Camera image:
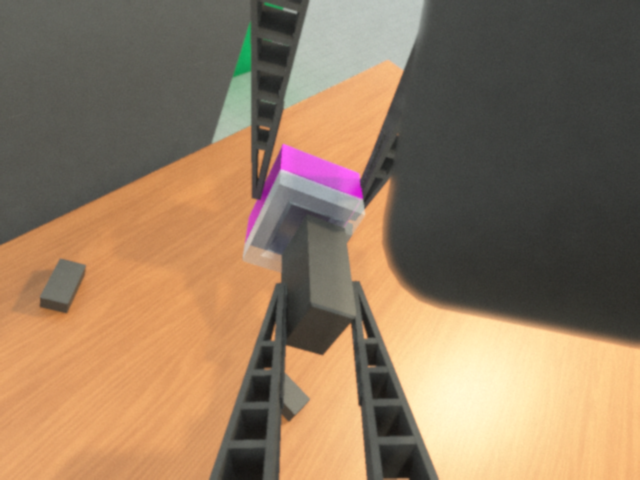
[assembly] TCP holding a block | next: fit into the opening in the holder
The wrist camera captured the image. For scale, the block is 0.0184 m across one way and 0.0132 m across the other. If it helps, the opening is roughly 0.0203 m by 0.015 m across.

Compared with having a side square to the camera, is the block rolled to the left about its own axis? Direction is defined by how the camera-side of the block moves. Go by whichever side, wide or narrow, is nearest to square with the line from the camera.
No

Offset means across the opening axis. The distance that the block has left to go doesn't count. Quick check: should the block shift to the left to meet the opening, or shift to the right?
It should shift to the left.

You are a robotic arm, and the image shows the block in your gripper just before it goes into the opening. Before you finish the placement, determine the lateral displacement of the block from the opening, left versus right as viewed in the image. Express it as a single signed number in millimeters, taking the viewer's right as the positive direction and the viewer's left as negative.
+3.6 mm

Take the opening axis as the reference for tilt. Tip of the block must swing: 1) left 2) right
2

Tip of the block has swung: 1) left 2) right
1

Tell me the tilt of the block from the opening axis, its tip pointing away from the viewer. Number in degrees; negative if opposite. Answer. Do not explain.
-0.8

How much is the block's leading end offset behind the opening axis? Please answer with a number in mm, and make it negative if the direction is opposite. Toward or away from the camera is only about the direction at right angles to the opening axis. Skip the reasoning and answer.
0.3

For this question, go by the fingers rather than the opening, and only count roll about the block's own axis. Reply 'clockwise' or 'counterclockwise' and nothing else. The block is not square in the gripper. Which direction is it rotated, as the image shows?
clockwise

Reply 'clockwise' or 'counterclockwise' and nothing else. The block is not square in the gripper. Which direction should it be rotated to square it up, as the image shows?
counterclockwise

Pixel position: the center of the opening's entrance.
(301, 238)

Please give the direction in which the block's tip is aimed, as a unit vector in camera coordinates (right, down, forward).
[-0.04, -0.65, 0.76]

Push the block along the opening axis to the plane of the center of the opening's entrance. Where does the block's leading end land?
(312, 239)

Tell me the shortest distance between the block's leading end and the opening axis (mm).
3.6 mm
